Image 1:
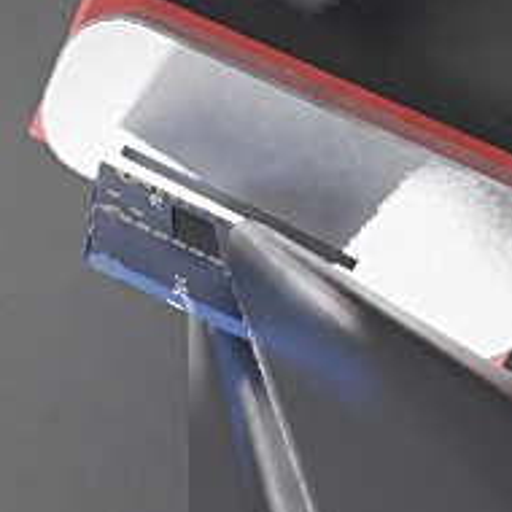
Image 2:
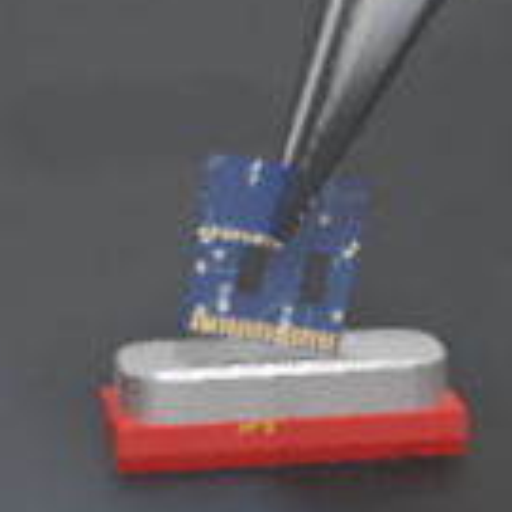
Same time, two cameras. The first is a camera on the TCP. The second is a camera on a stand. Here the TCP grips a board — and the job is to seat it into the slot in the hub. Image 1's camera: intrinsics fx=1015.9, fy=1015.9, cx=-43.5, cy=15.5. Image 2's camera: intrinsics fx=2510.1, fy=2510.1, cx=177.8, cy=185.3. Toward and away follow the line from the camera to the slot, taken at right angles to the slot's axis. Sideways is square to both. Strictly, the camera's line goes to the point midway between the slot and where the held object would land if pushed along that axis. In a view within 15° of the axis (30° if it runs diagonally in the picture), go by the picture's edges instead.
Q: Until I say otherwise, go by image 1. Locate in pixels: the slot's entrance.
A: x=234, y=205
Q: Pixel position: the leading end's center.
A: x=213, y=218
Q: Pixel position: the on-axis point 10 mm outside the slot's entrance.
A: x=224, y=228
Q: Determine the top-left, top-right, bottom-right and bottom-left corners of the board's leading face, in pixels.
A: x=100, y=158, x=334, y=268, x=328, y=279, x=95, y=168
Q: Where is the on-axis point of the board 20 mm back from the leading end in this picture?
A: x=227, y=268
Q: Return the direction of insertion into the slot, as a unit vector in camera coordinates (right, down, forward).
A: [0.38, -0.14, 0.91]
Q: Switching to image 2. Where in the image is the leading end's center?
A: x=259, y=340
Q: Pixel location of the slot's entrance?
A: x=266, y=360
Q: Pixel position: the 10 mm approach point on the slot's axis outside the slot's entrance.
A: x=266, y=316
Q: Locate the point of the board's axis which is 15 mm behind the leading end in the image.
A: x=270, y=272
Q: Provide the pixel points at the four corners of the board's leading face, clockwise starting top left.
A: x=179, y=328, x=336, y=351, x=338, y=353, x=180, y=329
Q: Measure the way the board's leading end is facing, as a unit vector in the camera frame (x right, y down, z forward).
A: [-0.17, 0.98, 0.08]
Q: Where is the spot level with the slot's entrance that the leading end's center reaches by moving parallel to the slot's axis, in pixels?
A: x=259, y=362
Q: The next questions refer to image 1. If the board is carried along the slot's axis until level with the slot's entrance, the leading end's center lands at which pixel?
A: x=218, y=207
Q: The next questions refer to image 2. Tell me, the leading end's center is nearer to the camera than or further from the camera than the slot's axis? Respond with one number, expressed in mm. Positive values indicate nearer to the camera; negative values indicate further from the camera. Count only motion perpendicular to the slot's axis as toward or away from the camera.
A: 1.6
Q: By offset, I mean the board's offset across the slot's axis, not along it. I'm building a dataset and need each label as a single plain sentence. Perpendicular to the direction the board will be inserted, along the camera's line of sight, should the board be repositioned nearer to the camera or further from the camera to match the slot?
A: It should be repositioned further from the camera.
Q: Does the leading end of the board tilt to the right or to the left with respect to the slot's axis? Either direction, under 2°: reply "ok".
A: Left
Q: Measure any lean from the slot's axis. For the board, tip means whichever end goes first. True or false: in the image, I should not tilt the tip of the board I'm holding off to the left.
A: True
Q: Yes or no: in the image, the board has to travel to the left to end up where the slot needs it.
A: No
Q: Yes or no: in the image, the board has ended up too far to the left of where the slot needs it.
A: Yes
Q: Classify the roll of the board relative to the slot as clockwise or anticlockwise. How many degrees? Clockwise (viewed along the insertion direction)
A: 2° clockwise
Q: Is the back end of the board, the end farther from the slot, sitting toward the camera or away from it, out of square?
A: Away from it
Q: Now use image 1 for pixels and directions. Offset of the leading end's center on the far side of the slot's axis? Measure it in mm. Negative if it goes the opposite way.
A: 1.3
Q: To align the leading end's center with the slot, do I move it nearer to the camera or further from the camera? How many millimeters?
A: 1.3 mm nearer
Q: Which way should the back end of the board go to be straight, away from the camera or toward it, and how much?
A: Away from the camera, 7 degrees.
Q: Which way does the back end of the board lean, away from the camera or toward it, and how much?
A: Toward the camera, 7 degrees.
